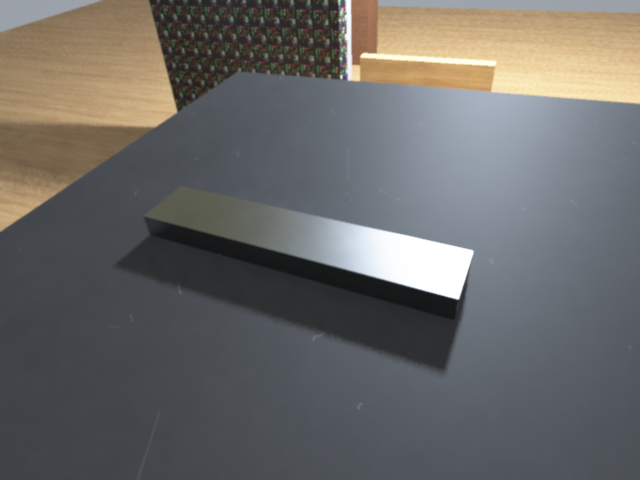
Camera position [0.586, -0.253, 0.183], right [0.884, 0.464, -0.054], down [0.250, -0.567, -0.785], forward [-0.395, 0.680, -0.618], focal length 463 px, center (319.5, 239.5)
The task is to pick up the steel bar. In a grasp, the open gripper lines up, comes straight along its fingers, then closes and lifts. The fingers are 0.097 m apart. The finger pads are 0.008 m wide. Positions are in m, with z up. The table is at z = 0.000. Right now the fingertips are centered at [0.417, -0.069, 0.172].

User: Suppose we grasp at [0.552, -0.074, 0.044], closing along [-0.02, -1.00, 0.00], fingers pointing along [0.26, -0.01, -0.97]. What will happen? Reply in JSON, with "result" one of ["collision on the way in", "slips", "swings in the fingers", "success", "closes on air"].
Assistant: {"result": "closes on air"}
